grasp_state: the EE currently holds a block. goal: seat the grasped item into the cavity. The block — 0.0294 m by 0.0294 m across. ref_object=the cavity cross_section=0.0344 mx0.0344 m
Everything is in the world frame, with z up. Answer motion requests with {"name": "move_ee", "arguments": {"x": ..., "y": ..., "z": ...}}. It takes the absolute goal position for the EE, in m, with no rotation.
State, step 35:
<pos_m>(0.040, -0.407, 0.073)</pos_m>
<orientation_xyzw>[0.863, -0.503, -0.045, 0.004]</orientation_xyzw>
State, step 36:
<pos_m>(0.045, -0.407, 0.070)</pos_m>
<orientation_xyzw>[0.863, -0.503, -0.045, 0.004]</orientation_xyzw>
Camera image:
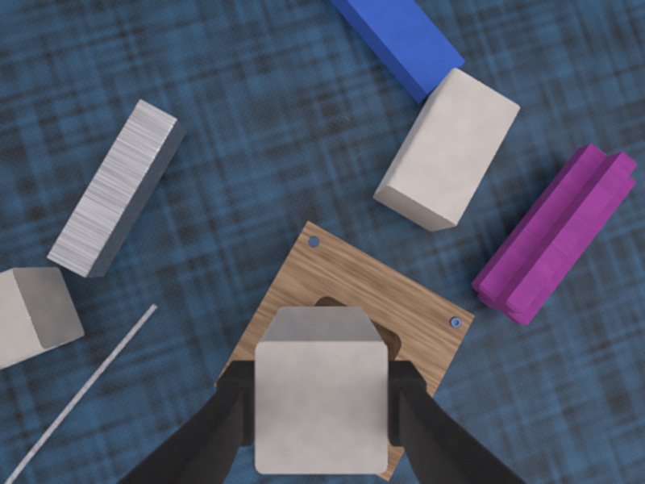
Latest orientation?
[0.863, -0.503, -0.045, 0.004]
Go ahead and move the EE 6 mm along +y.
{"name": "move_ee", "arguments": {"x": 0.045, "y": -0.401, "z": 0.070}}
